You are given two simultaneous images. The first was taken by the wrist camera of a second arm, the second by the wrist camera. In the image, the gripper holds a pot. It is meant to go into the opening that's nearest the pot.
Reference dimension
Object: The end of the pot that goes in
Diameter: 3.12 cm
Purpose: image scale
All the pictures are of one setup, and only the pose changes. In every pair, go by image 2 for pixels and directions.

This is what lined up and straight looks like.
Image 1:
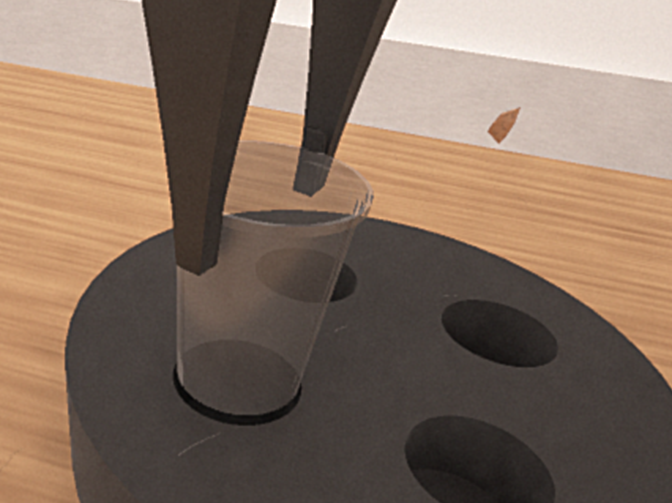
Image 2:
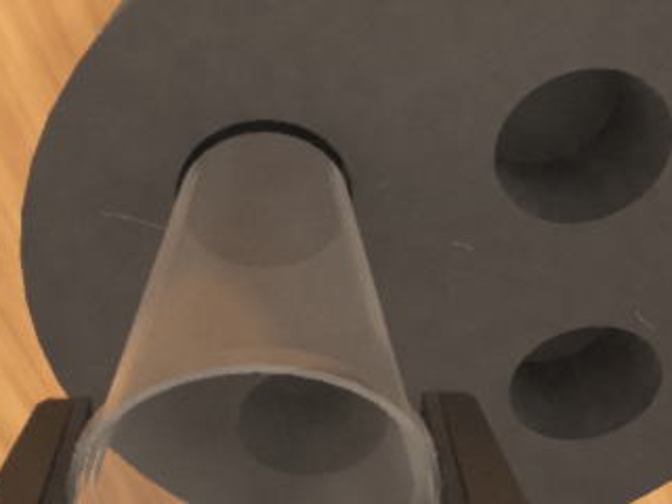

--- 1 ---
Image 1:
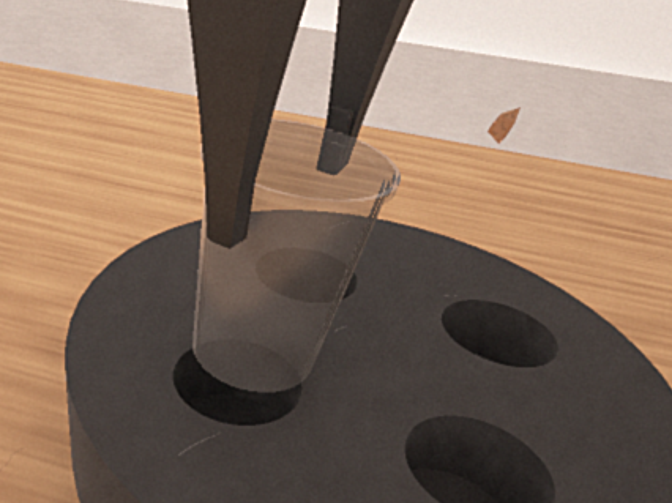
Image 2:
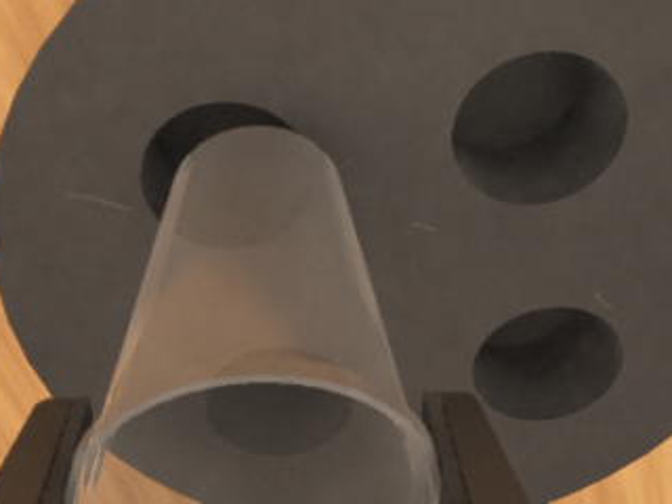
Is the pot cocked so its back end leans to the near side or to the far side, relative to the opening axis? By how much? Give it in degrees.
2° to the far side

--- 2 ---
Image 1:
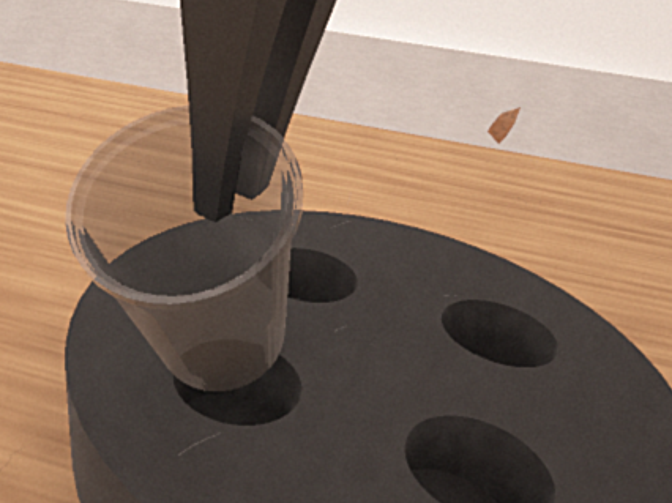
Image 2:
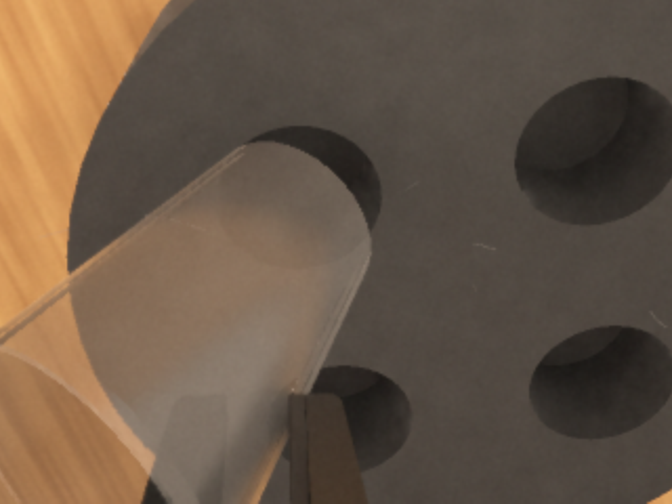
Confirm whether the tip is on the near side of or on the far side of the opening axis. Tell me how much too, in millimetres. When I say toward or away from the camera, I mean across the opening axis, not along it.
5.6 mm to the near side
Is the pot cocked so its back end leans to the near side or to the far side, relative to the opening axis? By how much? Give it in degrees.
2° to the far side

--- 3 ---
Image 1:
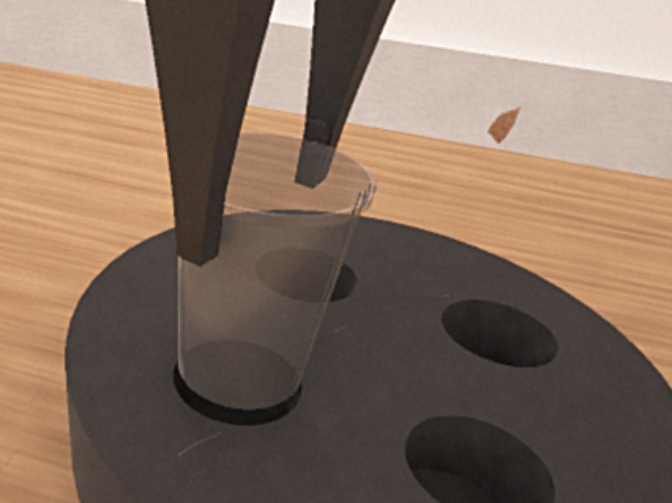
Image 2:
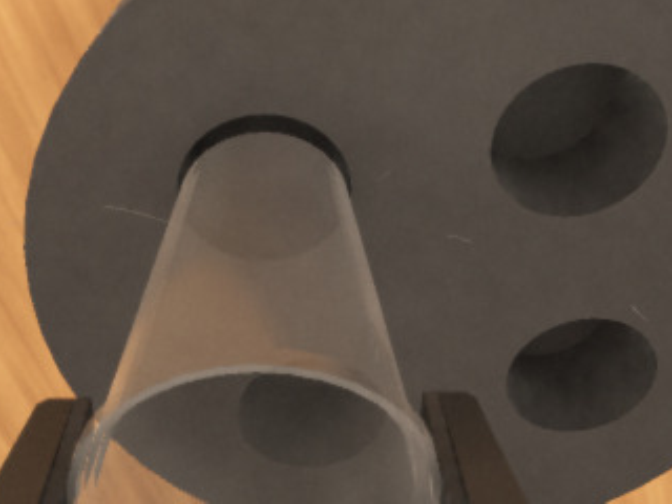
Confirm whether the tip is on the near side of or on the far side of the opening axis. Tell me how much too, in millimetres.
0.1 mm to the far side
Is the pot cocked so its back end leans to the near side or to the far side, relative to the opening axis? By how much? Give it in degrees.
0°

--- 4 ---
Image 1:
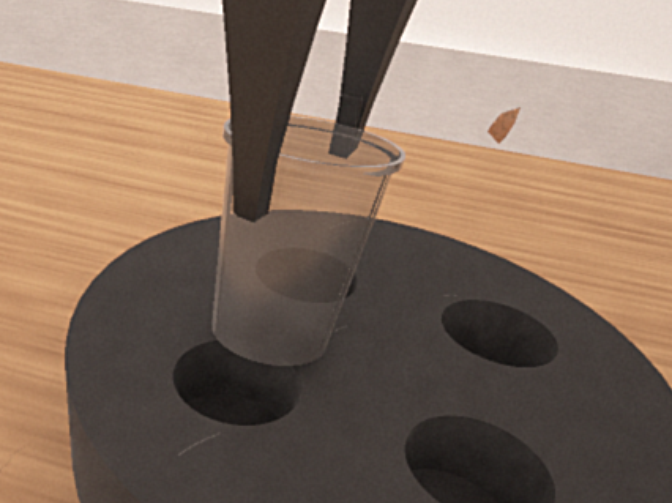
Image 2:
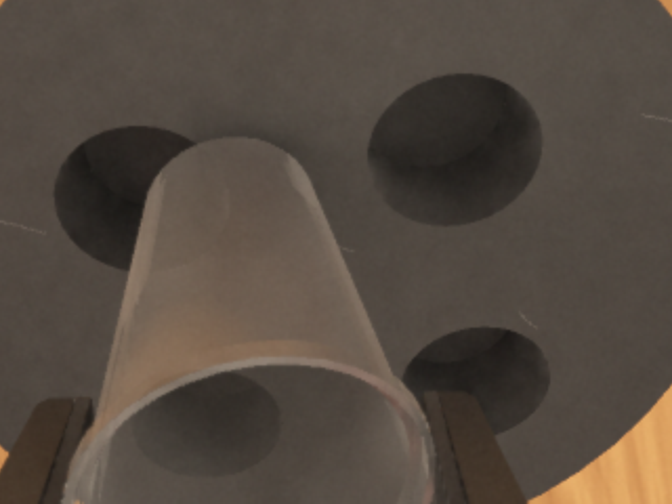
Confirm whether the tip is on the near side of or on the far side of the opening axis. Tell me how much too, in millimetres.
4.5 mm to the near side
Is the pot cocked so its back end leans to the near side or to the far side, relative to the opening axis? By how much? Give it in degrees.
2° to the near side
